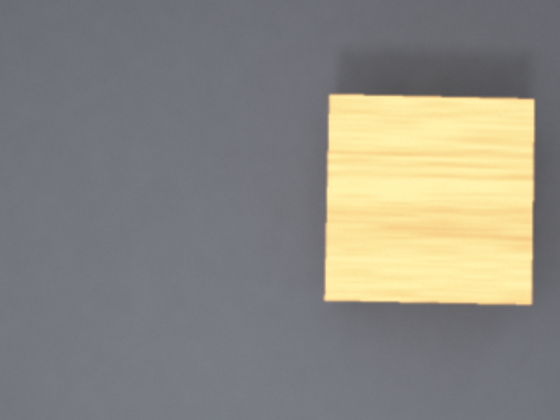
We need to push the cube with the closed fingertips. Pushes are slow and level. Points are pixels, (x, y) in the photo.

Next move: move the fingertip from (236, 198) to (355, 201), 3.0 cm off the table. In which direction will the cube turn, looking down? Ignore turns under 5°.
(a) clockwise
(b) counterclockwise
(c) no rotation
c
